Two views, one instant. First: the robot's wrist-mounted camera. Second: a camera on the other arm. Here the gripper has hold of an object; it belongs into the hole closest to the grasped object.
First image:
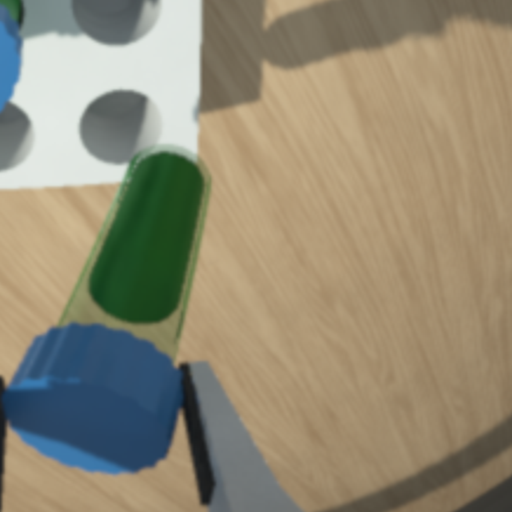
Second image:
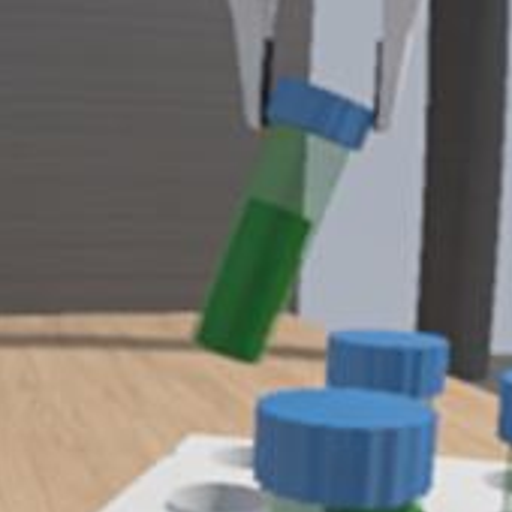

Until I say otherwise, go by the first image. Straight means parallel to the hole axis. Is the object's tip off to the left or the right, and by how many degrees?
The right, 19°

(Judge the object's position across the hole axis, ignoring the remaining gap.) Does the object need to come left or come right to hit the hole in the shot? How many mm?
Left, 9.0 mm

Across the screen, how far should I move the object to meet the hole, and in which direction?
9.0 mm to the left
